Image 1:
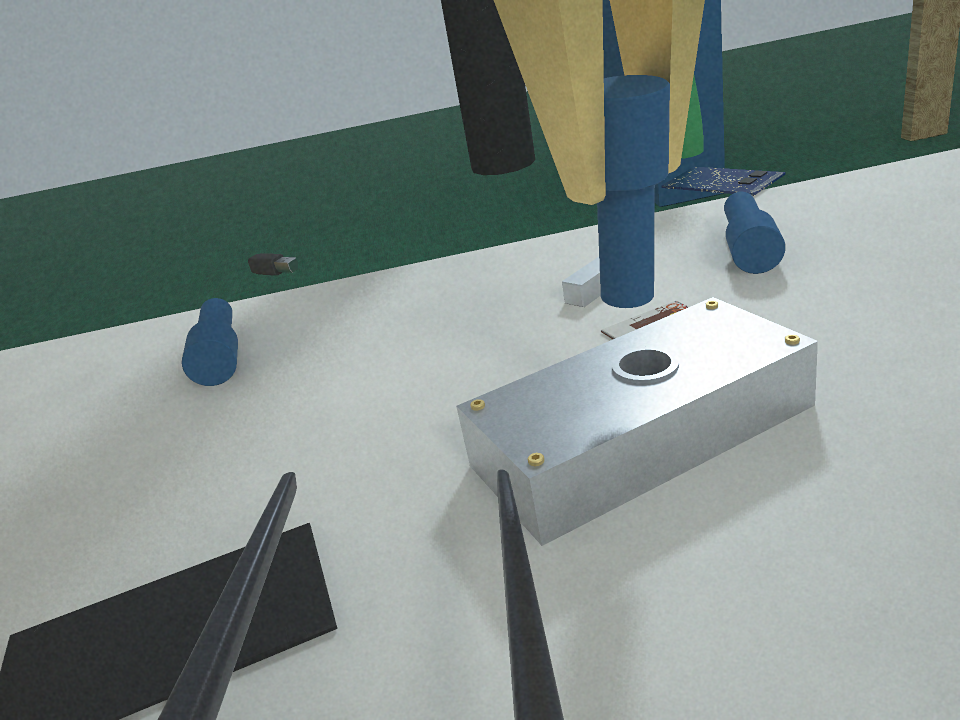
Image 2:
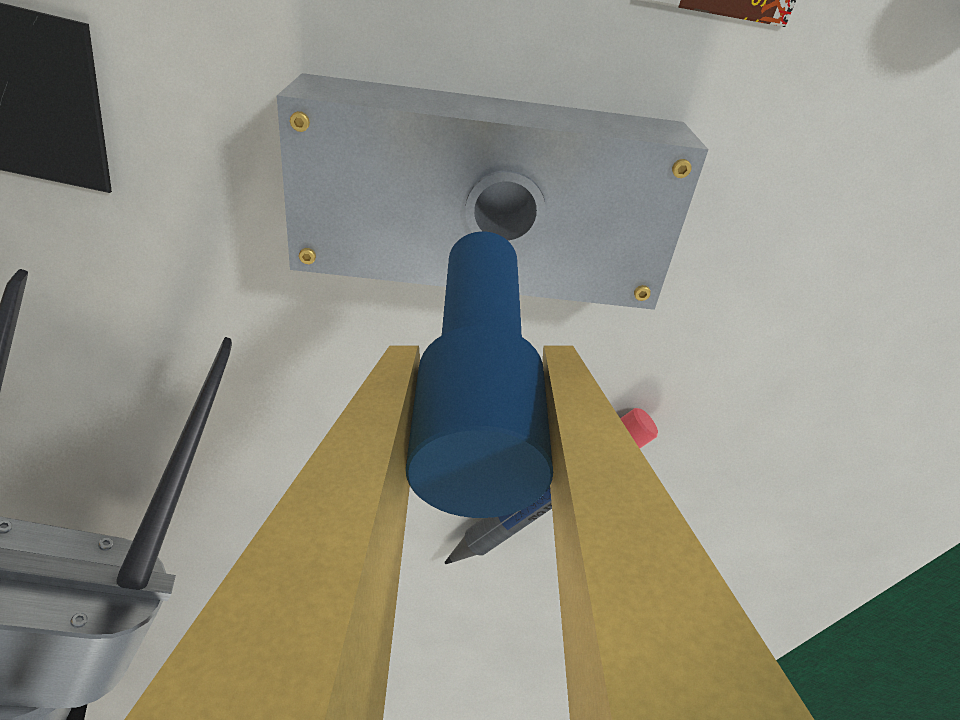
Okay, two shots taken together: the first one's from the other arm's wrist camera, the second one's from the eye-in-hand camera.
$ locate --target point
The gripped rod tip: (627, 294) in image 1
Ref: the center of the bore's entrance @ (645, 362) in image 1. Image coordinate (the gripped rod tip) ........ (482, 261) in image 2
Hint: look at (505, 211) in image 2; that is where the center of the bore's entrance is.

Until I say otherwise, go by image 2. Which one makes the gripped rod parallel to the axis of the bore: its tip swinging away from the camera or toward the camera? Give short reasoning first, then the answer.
If it were straight, the gripped rod would be seen about 27° from end-on
It's seen about 33° from end-on
Its back end leans 33 - 27 = 6° away from the camera, so its tip points toward the camera
=> Away

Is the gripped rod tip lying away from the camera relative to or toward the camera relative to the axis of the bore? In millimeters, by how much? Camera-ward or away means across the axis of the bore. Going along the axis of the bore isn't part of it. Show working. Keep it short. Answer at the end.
Image 2: tip at (482, 261), bore at (505, 211)
Image 1: tip at (627, 294), bore at (645, 362)
Let g be the gap along the axis, d the offset away from image 2's camera, and s the offset to the right in image 2
s ≈ -5.9 mm
In image 2 it looks 11.2 mm out along the axis: 0.39 g + 0.92 d + 0.04 s = 11.2
In image 1 it looks 21.3 mm out along the axis: 0.86 g - 0.37 d + 0.35 s = 21.3
Solving: g = 27.5 mm, d = 0.8 mm
=> Away, 0.8 mm

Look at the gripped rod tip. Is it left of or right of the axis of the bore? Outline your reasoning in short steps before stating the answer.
Tip at (482, 261), bore at (505, 211)
Gap along the axis ≈ 27.4 mm
Pushed straight in, it lands at (484, 215)
Its miss has a component of 21.5 px left
Scale that way ≈ 3.66 px/mm
Offset = 21.5 / 3.66 = 5.9 mm
=> Left

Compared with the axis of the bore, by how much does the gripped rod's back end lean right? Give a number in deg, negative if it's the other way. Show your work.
Tip at (482, 261)
50 mm back along its center line: (480, 416)
If it were straight, that would be at (479, 396)
The difference has a component of 0.3 px left
At about 5.72 px/mm, that's 0.3 / 5.72 = 0.1 mm
Its back end leans asin(0.1 / 50) = 0° that way
=> 0

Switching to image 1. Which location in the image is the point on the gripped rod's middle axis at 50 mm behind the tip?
(624, 135)

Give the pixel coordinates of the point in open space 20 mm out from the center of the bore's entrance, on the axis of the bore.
(640, 308)

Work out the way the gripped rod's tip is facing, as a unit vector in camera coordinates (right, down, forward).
[0.12, 0.83, 0.54]

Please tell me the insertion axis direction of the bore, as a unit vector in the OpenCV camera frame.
[0.17, 0.87, 0.47]

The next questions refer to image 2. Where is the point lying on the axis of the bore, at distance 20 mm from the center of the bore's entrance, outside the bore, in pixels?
(506, 244)

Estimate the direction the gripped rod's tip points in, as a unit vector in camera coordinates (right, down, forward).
[0.01, -0.67, 0.74]

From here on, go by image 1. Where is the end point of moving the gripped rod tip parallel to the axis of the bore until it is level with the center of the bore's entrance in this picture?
(634, 370)
